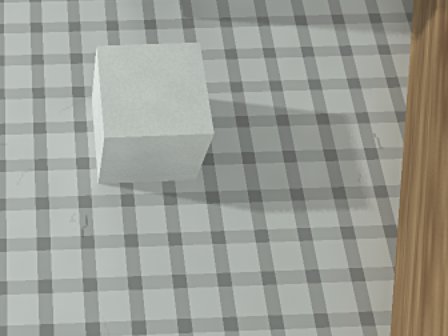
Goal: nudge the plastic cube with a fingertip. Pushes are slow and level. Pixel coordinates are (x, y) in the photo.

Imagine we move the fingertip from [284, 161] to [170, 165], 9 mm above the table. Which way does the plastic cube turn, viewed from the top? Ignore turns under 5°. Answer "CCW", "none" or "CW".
CW
